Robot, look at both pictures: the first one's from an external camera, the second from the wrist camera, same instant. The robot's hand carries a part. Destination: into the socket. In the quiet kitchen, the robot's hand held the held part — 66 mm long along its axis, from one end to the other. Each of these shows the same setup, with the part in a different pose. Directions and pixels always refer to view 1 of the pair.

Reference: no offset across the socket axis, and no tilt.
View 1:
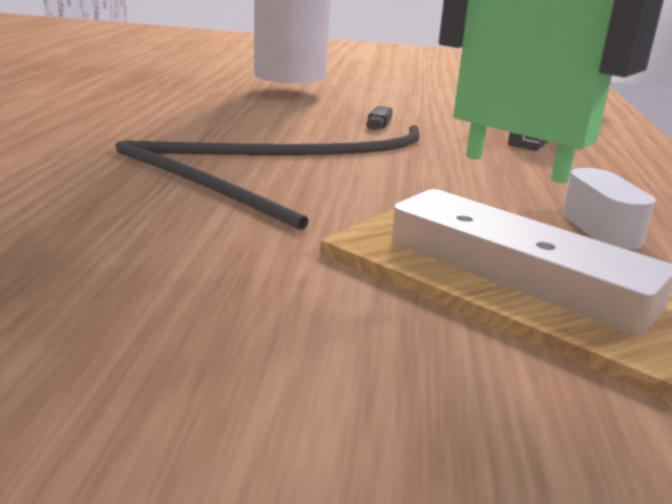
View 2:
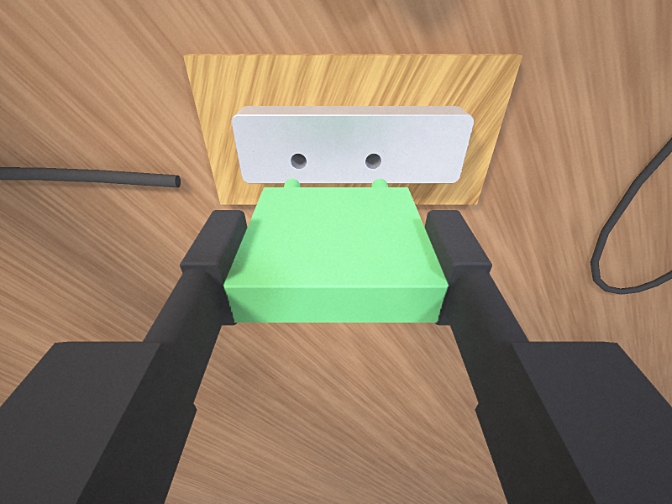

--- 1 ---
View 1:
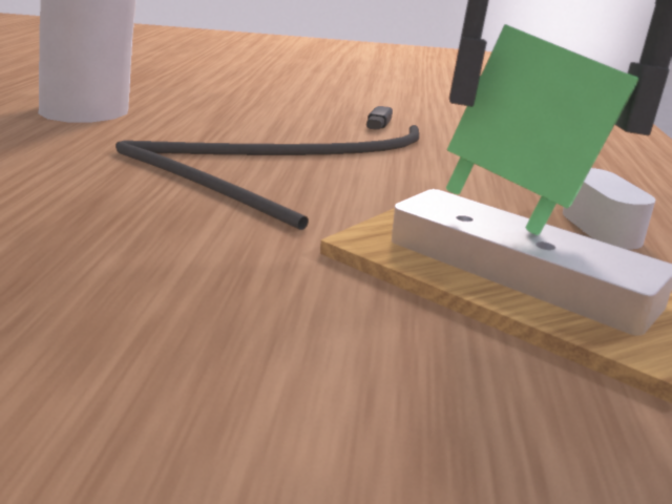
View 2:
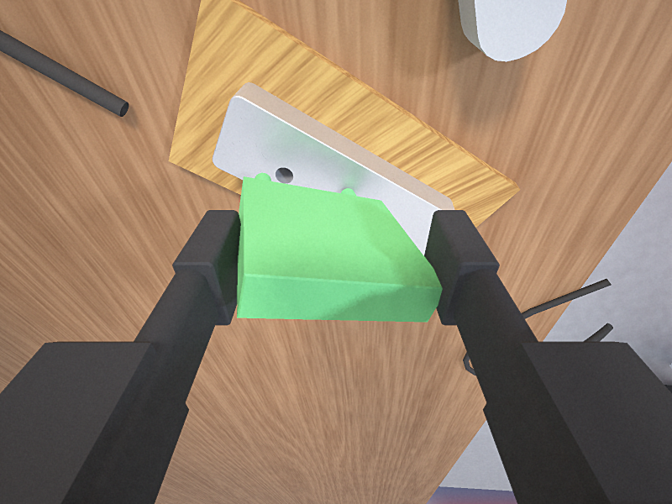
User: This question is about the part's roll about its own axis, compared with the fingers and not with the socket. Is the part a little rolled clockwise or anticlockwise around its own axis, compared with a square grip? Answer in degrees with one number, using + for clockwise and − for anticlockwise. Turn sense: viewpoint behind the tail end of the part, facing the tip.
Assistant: 17

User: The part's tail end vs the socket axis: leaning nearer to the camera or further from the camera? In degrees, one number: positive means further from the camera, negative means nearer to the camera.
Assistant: 9

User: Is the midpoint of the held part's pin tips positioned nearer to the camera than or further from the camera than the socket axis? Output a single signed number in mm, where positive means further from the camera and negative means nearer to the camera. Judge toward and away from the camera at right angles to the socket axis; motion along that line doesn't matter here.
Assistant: 6.1

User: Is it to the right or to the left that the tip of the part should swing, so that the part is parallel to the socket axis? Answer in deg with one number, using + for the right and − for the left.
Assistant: 16

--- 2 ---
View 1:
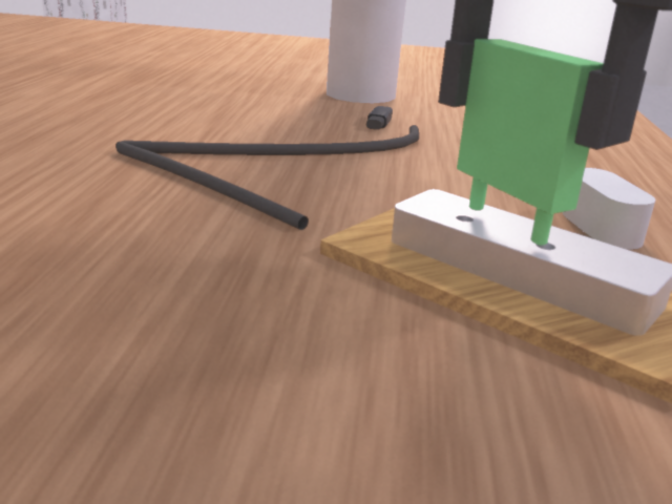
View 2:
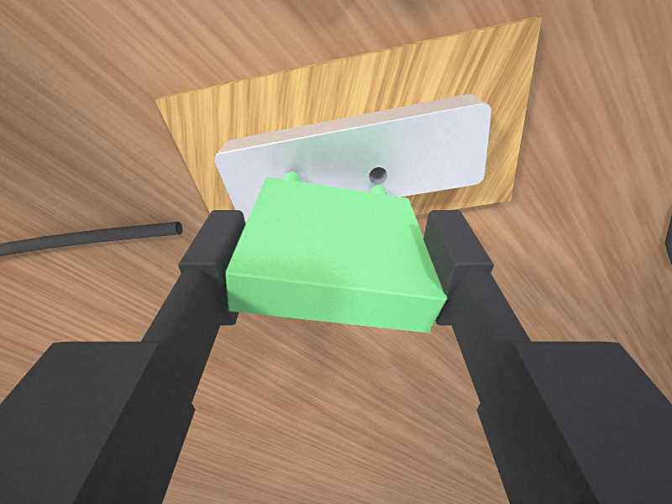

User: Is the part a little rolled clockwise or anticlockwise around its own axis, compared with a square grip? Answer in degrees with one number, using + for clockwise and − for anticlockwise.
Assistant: 9

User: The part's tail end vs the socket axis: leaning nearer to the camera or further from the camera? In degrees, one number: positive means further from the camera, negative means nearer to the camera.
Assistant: 0

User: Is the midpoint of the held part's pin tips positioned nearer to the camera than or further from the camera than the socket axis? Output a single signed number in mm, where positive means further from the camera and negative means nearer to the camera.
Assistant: 0.4

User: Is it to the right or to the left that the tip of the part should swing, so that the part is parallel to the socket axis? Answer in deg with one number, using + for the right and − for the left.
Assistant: 0

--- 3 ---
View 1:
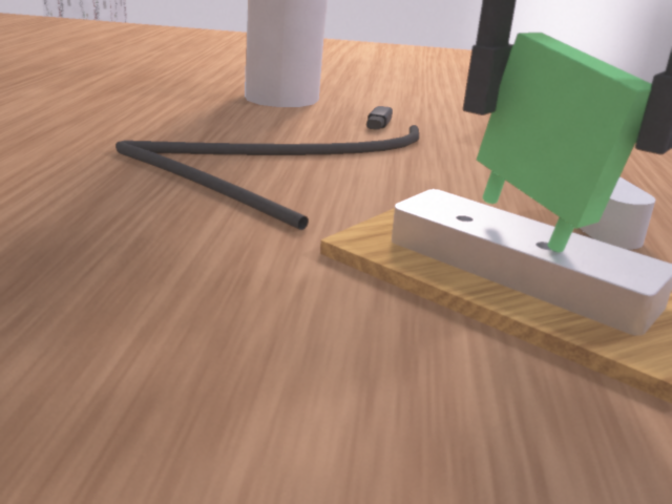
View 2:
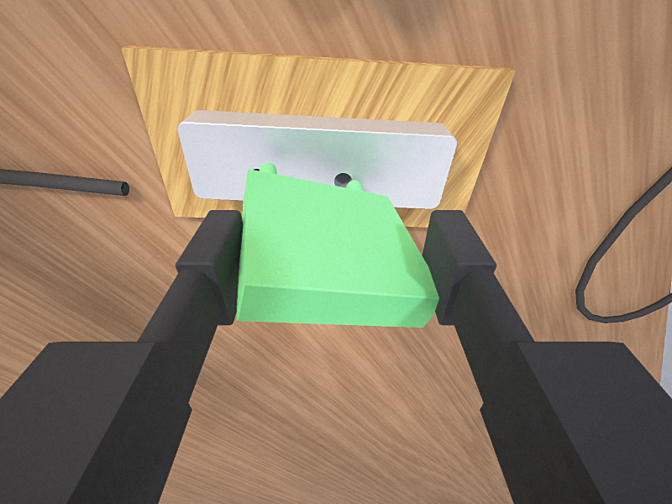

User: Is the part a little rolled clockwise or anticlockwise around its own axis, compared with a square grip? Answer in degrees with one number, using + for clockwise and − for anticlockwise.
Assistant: 18

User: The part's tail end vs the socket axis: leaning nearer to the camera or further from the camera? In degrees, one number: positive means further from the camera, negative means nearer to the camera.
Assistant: -7

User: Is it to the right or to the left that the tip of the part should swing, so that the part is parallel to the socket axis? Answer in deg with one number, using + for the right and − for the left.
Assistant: 9

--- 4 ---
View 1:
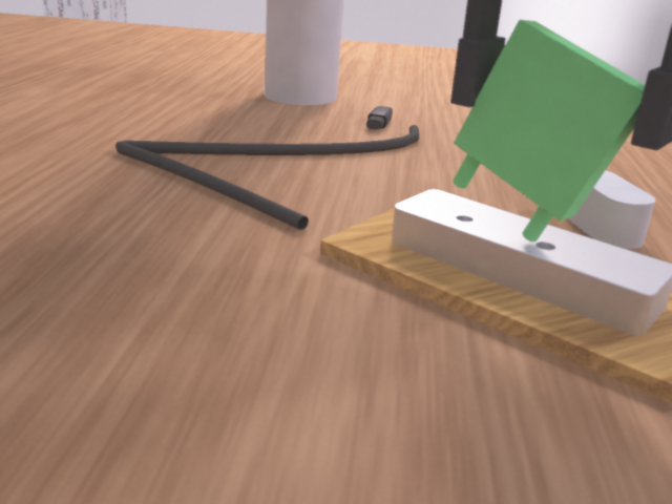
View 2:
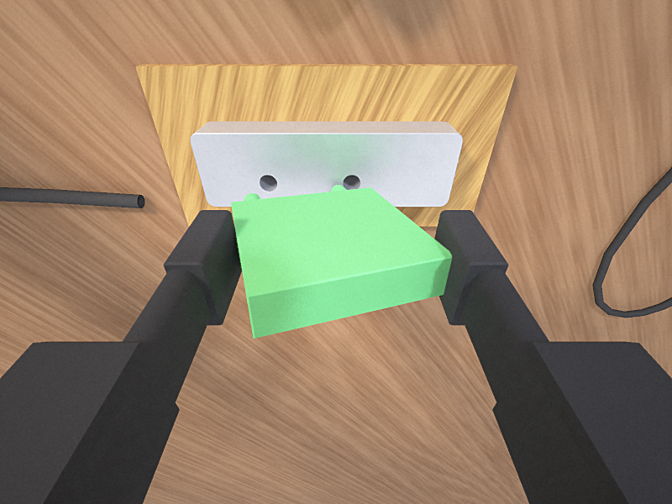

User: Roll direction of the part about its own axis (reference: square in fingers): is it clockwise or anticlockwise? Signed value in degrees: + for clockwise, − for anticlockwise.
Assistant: 1

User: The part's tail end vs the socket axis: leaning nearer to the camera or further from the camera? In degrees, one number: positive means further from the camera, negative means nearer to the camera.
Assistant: -4

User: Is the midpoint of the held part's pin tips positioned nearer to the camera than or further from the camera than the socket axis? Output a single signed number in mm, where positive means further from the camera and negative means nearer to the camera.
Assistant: 0.5

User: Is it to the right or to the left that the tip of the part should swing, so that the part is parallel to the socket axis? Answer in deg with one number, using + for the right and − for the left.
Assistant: 20
